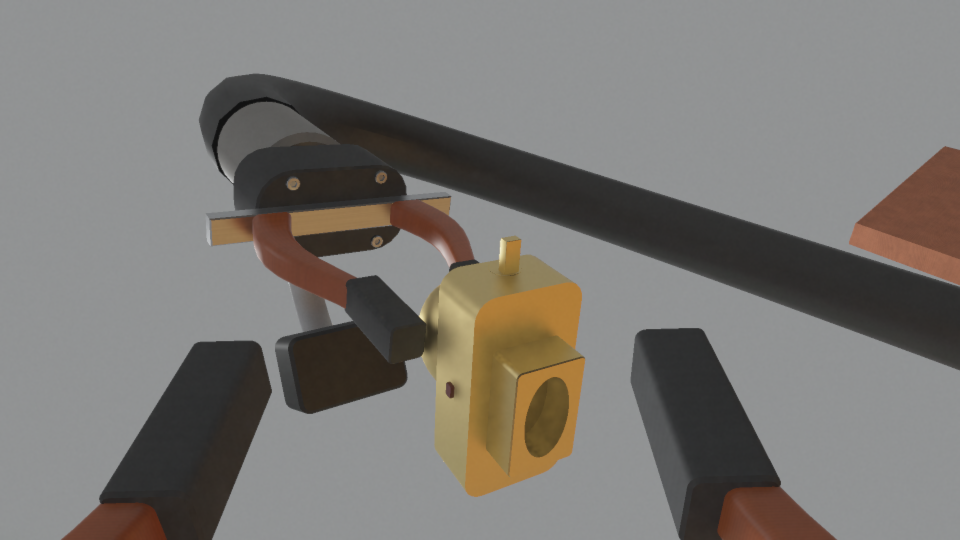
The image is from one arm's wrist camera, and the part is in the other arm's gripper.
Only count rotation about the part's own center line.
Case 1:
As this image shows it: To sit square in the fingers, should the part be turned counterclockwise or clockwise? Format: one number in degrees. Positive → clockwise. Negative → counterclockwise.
3
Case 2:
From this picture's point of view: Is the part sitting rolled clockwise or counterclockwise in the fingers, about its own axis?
counterclockwise
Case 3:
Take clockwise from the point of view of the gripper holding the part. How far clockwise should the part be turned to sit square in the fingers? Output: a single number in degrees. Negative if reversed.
-3
